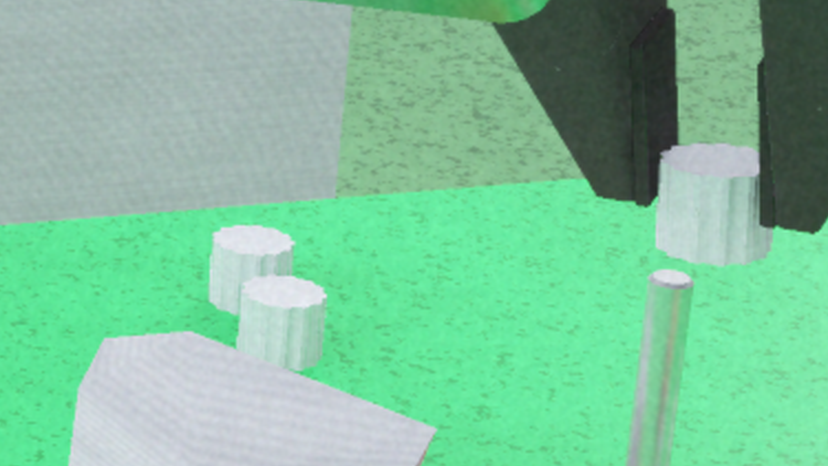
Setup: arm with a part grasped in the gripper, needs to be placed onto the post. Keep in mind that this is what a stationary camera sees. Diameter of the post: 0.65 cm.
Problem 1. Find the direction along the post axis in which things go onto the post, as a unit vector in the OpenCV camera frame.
[-0.03, 0.95, 0.32]

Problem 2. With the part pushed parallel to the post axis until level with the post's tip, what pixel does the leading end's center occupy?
(707, 285)

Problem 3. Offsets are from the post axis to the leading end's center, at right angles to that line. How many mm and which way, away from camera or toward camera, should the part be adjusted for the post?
1.5 mm away from the camera.

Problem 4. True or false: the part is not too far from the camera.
True

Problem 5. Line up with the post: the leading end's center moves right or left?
left

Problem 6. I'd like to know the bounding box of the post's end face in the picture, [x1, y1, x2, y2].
[653, 269, 690, 283]

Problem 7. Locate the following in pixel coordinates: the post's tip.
(671, 276)

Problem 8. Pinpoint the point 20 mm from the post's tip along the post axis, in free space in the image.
(688, 147)

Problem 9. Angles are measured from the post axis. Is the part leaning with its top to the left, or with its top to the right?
Top to the left

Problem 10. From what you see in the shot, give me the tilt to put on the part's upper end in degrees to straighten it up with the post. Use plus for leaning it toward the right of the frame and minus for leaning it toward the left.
4°

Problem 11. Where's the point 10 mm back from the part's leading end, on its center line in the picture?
(716, 180)

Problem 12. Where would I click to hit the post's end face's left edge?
(653, 274)

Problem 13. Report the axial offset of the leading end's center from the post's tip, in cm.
0.61 cm

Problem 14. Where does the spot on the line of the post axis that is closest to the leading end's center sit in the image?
(676, 237)

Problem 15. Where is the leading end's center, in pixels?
(712, 246)

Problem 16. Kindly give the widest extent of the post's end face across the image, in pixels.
37 px

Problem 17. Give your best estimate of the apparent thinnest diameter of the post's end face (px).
13 px
